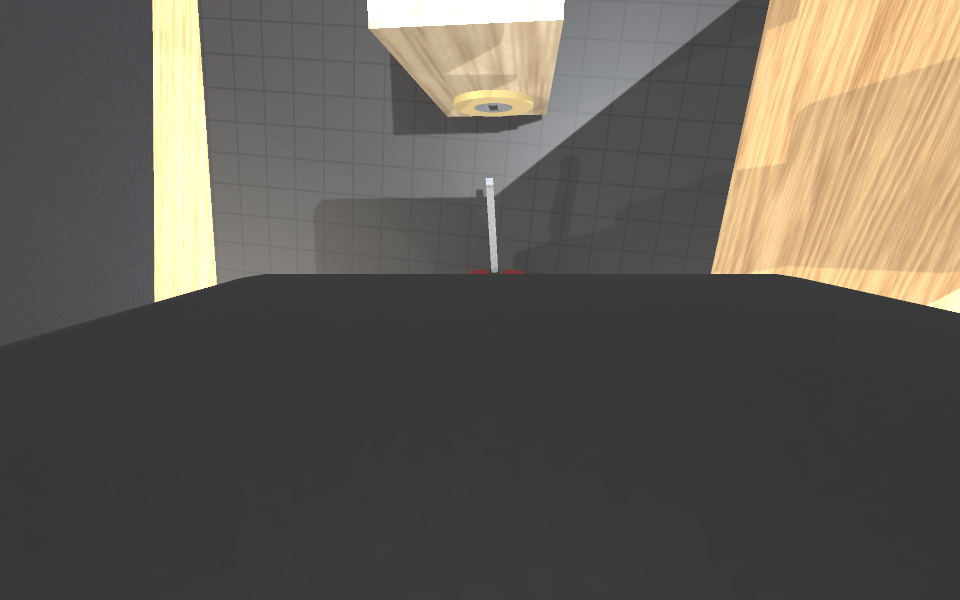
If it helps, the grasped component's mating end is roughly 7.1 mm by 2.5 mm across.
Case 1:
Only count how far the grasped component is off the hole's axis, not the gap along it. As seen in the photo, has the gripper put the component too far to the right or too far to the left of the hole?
It has put it too far to the left.

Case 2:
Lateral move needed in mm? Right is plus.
1.4 mm

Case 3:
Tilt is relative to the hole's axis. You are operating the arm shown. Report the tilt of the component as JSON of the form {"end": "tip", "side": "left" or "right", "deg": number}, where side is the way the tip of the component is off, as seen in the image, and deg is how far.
{"end": "tip", "side": "left", "deg": 4}

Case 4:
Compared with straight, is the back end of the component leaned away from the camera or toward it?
Away from the camera

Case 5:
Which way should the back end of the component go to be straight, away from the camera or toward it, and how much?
Toward the camera, 11 degrees.
